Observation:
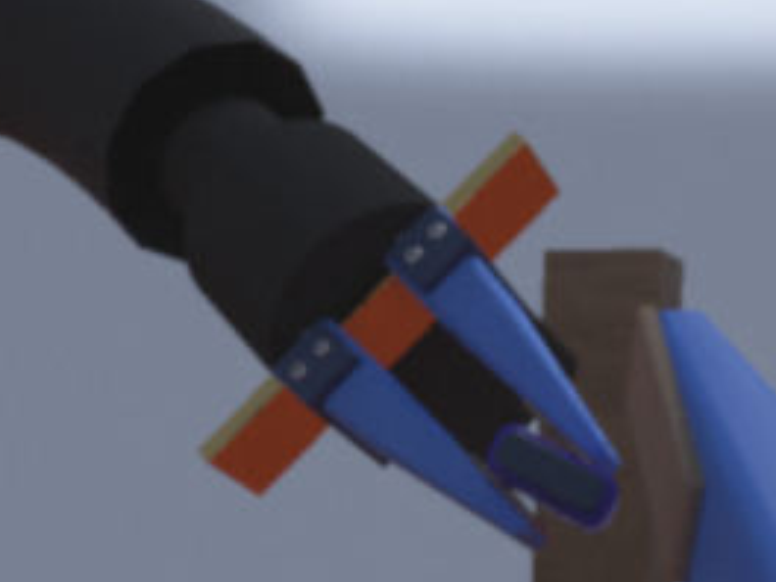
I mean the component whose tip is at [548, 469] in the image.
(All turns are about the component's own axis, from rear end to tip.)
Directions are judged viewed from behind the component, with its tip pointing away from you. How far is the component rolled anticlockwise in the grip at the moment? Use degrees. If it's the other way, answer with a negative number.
-15
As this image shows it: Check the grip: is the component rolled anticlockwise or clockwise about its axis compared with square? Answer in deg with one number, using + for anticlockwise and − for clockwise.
15
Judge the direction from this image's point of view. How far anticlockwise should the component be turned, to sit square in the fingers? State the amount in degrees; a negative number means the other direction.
-15
